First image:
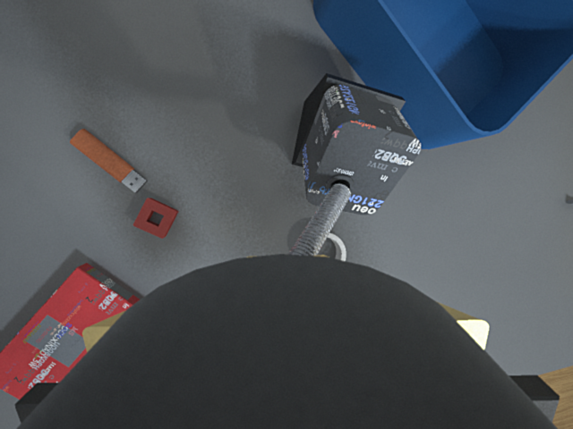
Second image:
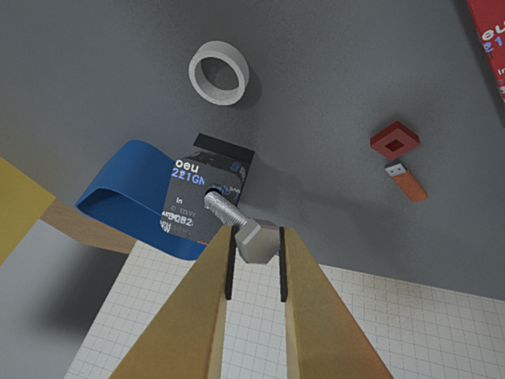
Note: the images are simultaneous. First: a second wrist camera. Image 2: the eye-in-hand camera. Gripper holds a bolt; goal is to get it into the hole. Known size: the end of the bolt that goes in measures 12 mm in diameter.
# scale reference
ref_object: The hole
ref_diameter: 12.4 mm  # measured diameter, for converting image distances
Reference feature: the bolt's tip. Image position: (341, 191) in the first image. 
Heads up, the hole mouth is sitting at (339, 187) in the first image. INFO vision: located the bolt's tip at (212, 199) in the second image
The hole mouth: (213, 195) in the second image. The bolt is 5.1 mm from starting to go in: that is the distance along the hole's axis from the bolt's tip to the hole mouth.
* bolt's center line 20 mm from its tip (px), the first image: (328, 213)
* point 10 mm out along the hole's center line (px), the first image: (342, 198)
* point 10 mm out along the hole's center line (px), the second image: (210, 200)
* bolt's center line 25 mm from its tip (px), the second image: (225, 211)
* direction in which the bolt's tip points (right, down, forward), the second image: [-0.45, -0.25, 0.86]
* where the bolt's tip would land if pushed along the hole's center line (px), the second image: (213, 197)
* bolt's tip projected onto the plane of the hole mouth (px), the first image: (339, 186)

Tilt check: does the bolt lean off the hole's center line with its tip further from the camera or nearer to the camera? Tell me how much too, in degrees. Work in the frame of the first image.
further, 9°

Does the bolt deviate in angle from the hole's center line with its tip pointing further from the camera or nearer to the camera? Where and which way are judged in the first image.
further

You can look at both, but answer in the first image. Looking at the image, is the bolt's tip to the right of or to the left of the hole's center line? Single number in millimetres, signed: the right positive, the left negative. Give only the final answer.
0.2

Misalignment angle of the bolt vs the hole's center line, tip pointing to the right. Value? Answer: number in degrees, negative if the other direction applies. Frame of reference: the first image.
27

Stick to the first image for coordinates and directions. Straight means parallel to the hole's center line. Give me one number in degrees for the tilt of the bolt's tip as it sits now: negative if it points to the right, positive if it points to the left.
-27°

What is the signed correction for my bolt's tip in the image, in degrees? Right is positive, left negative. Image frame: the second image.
29°

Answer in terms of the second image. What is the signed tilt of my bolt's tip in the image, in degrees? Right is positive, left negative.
-29°
